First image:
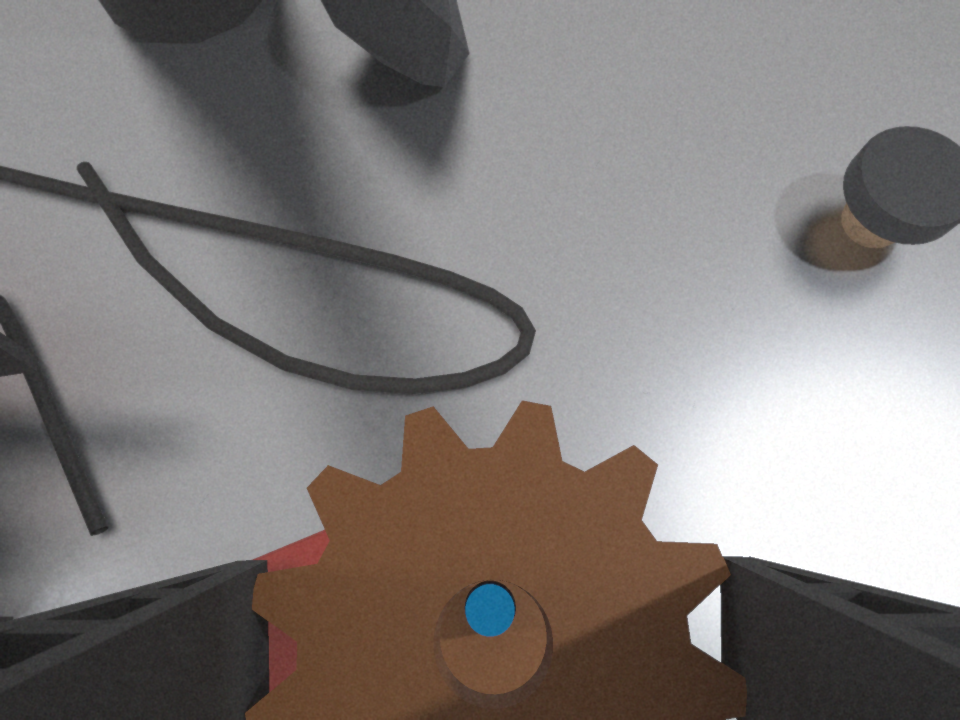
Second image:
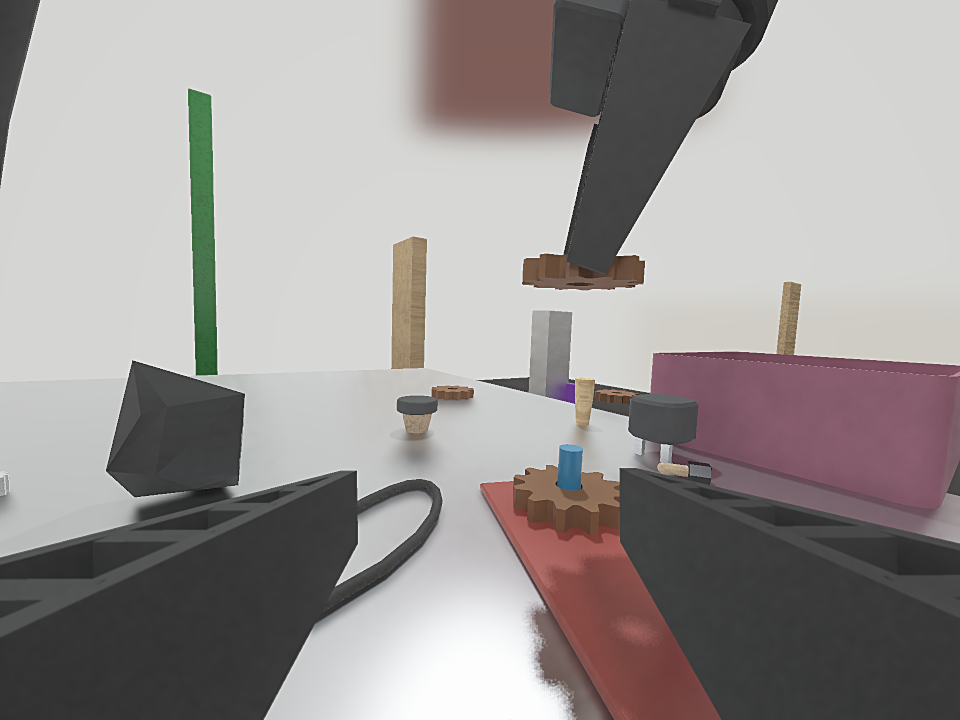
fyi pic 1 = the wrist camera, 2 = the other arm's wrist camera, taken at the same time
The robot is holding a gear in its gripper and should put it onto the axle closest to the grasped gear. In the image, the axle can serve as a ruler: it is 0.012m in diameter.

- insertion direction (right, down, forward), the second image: [-0.04, 1.00, 0.08]
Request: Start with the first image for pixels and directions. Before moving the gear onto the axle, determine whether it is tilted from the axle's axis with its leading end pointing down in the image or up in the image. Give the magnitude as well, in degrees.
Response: 0°
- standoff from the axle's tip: 83 mm
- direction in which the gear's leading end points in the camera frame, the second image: [-0.04, 1.00, 0.08]
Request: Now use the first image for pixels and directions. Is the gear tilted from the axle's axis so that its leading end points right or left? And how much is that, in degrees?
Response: 0°
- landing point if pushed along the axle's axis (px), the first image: (493, 610)
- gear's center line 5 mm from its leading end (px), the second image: (580, 274)
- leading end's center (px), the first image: (493, 635)
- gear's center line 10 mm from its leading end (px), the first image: (493, 642)
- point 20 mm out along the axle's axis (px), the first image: (489, 613)
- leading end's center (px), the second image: (580, 284)
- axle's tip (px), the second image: (571, 447)
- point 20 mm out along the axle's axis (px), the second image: (573, 409)
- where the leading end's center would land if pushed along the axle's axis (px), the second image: (570, 447)
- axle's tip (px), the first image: (490, 610)
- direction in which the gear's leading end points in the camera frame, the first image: [0.02, 0.30, 0.95]
